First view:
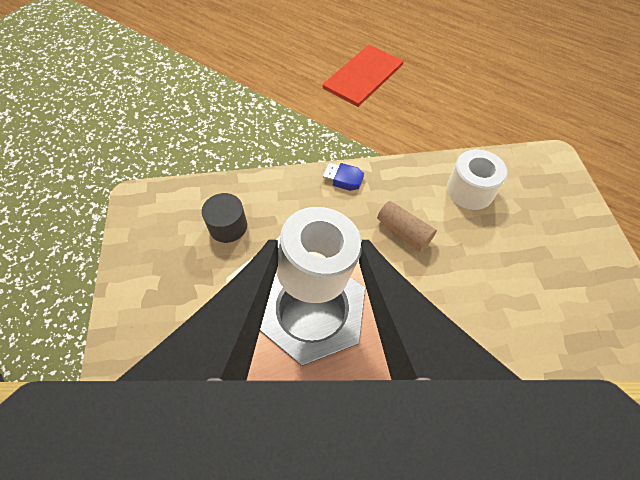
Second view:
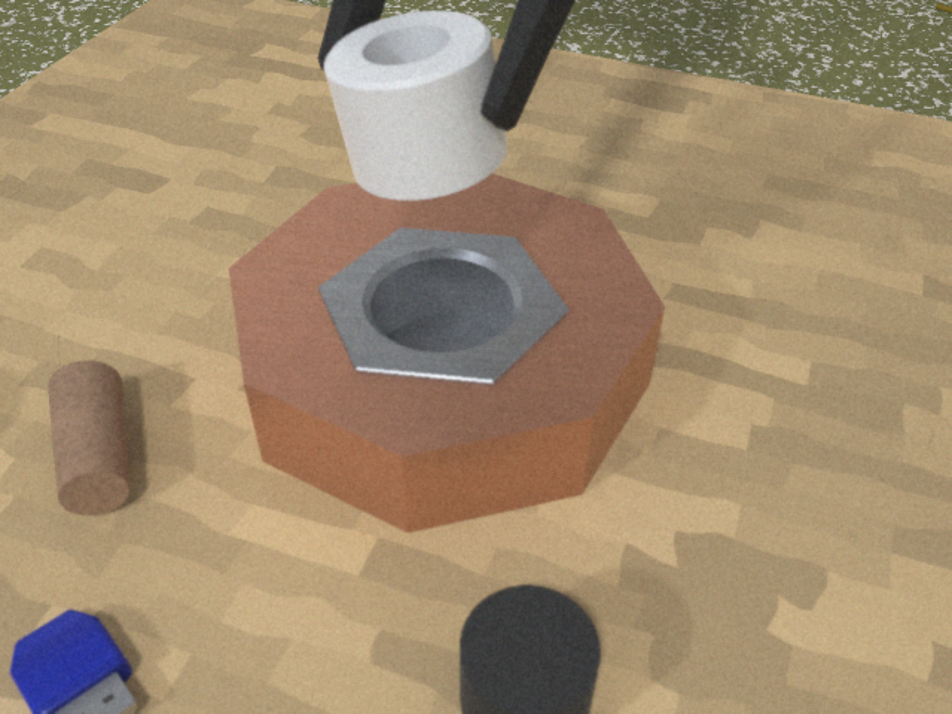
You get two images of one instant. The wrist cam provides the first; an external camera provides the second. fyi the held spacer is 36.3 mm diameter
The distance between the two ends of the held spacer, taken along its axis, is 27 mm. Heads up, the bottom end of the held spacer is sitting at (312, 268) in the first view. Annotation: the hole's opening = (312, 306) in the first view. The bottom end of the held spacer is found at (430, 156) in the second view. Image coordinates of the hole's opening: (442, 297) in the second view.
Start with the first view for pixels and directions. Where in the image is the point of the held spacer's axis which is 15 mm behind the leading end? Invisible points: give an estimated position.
(317, 253)
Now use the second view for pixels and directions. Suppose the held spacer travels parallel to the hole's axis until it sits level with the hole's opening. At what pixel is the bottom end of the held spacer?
(434, 300)
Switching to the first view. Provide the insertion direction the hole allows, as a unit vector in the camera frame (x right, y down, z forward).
[0.00, 0.51, 0.86]
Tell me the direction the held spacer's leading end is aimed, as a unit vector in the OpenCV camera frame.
[-0.16, 0.54, 0.83]
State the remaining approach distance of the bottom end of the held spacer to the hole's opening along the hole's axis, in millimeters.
44.1 mm
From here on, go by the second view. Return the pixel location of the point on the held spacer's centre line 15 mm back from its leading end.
(417, 97)
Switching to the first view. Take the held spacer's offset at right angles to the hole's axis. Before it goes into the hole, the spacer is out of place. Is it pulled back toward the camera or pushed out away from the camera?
Pushed out
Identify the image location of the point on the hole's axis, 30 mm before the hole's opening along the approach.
(311, 284)
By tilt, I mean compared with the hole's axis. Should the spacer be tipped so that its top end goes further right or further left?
left
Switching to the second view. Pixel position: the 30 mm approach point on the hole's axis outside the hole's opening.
(439, 203)
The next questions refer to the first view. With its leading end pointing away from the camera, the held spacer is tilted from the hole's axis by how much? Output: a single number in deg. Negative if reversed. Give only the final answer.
-2
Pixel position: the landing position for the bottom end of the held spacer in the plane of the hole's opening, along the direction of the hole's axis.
(313, 303)
